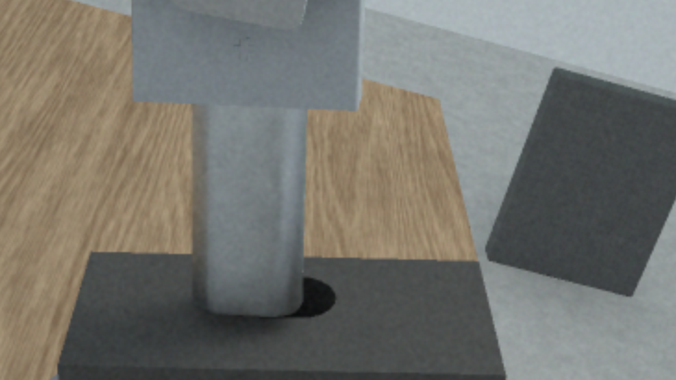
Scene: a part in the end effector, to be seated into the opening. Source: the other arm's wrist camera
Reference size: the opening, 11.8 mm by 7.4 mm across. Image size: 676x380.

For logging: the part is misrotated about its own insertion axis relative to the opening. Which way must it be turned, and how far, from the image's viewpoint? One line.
counterclockwise 6 degrees
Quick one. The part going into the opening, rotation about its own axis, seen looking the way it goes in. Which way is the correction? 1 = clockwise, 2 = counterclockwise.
2
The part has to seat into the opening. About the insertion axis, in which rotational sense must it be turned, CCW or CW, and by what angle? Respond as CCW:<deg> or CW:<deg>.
CCW:6
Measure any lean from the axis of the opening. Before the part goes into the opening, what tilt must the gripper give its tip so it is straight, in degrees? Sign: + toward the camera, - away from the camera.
-13°
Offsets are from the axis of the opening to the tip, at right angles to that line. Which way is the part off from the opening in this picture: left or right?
left
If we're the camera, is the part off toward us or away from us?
toward us
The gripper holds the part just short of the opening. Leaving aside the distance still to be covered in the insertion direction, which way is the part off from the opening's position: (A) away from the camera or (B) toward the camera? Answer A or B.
B
